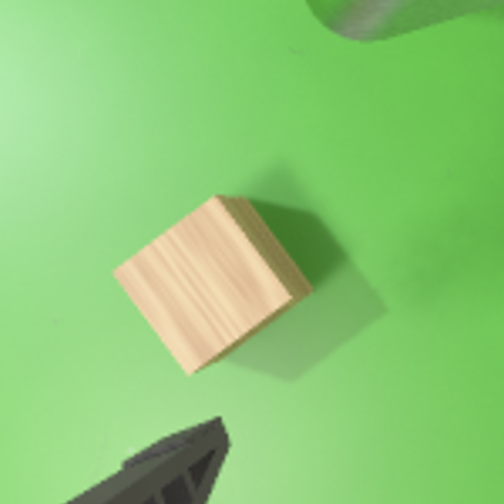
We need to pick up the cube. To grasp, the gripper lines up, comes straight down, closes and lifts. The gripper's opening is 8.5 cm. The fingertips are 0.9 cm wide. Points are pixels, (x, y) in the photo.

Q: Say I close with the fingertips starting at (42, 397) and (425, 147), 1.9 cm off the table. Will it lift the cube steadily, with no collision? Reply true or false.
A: true
